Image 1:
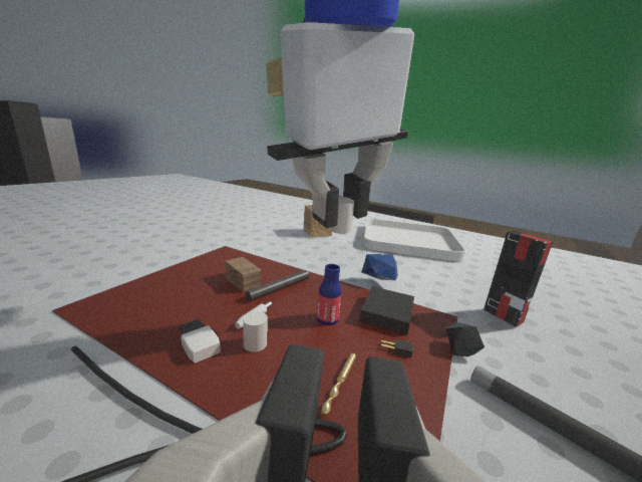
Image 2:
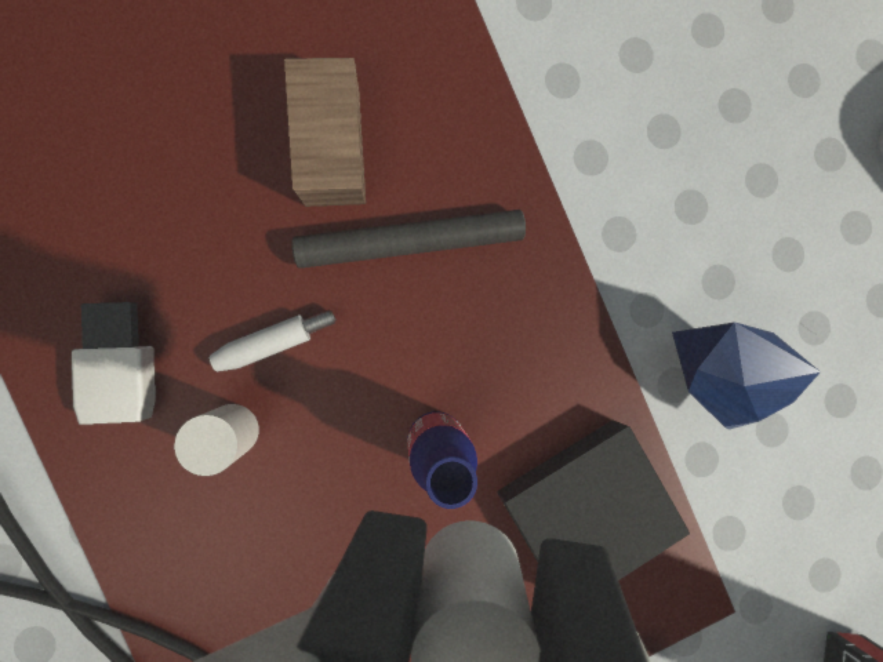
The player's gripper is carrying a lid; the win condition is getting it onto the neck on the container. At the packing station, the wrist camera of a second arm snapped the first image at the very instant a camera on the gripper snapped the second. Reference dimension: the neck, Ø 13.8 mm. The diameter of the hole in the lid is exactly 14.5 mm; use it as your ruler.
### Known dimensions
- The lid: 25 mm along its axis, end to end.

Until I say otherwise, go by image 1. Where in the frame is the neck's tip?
(332, 266)
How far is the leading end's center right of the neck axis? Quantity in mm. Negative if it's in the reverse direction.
+3.3
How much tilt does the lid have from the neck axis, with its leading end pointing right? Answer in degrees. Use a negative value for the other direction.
+1
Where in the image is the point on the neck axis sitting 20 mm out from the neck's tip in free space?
(334, 245)
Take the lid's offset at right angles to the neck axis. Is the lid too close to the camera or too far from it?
Too close
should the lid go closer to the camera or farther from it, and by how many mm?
farther from the camera, 4.1 mm
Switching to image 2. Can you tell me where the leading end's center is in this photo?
(469, 566)
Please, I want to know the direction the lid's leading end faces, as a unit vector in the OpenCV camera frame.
[0.02, -0.09, 1.00]
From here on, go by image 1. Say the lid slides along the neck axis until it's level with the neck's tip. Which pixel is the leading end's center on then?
(336, 269)
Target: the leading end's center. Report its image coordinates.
(340, 229)
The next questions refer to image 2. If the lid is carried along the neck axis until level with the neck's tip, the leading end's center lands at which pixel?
(450, 503)
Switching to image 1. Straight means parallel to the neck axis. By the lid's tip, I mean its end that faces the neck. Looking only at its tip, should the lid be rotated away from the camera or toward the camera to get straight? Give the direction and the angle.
Toward the camera, 8°
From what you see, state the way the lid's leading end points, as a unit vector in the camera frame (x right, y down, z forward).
[-0.04, 0.89, 0.46]
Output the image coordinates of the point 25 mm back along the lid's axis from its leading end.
(342, 200)
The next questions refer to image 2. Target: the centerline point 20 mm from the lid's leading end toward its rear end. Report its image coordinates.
(474, 638)
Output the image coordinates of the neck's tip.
(451, 483)
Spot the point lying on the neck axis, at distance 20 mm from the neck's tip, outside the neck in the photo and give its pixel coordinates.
(461, 509)
